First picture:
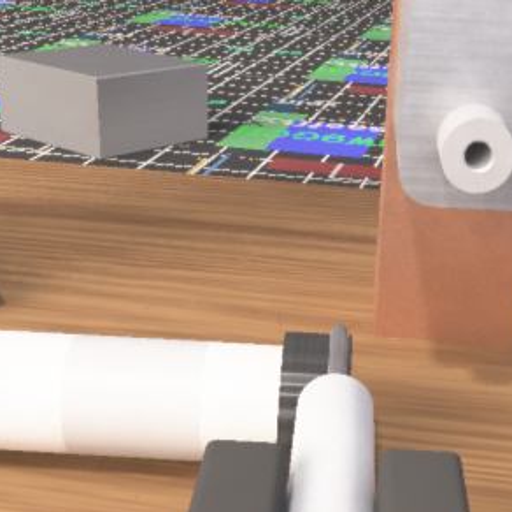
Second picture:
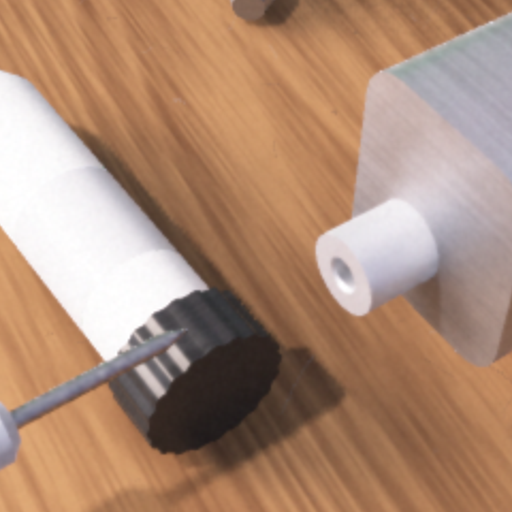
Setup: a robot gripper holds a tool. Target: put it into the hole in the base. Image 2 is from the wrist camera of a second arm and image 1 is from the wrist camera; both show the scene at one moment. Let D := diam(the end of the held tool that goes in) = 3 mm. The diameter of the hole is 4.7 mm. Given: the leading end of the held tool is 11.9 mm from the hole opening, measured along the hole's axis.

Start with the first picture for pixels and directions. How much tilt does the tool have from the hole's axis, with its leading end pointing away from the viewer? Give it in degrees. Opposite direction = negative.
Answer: -0.1

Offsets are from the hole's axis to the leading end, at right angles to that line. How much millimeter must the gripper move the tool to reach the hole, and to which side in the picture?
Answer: 26.2 mm to the right

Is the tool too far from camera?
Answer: Yes

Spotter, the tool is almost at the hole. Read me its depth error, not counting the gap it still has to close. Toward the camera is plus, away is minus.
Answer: -22.6 mm

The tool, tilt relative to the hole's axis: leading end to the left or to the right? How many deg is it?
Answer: left, 0.3°
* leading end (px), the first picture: x=340, y=323
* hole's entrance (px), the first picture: x=478, y=156
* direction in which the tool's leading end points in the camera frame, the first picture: [0.04, -0.45, 0.89]
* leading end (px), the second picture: x=187, y=329
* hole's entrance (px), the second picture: x=342, y=274
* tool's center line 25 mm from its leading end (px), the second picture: x=45, y=403
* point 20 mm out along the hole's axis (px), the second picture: x=223, y=338
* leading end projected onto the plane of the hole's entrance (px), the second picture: x=249, y=297
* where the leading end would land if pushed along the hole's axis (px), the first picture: x=341, y=298
